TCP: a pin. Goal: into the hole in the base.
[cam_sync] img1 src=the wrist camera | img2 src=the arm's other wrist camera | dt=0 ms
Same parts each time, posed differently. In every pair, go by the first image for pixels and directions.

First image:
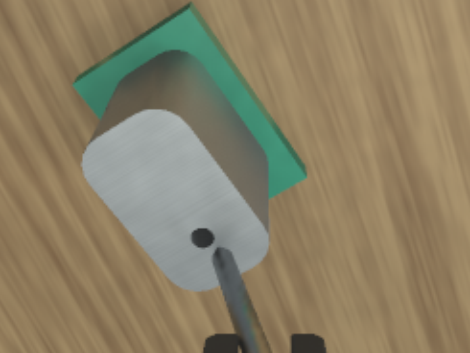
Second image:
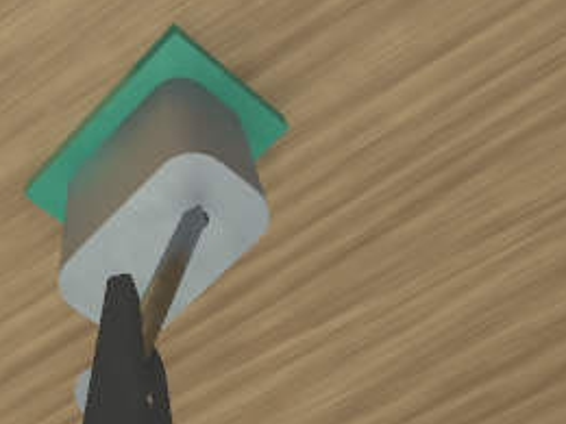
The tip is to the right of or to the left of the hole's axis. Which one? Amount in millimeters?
Right, 5 mm
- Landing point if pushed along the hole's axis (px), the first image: (219, 244)

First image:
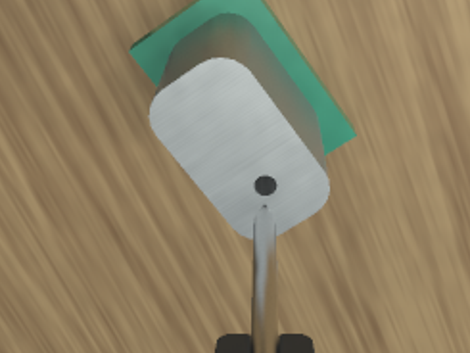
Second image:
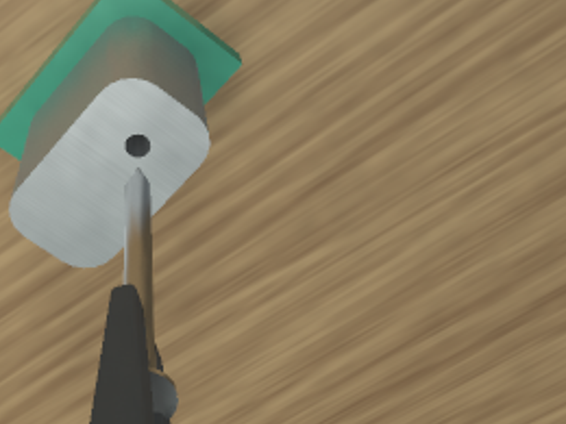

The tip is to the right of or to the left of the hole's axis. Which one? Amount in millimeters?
0 mm
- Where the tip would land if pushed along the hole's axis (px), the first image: (264, 185)

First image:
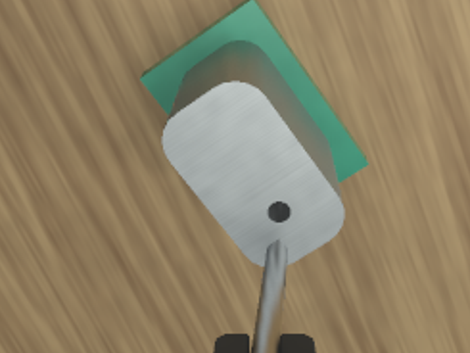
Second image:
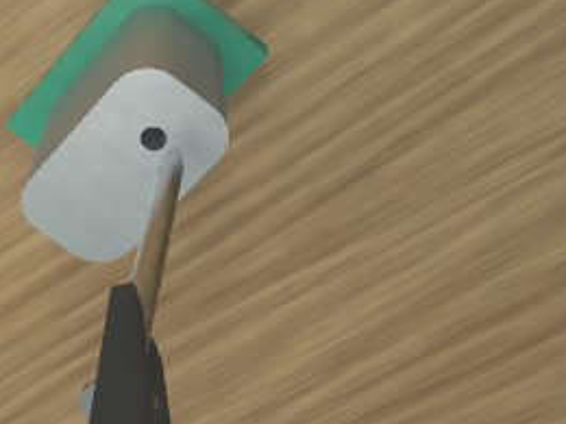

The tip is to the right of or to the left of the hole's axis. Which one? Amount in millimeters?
0 mm
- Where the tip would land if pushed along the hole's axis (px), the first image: (278, 229)
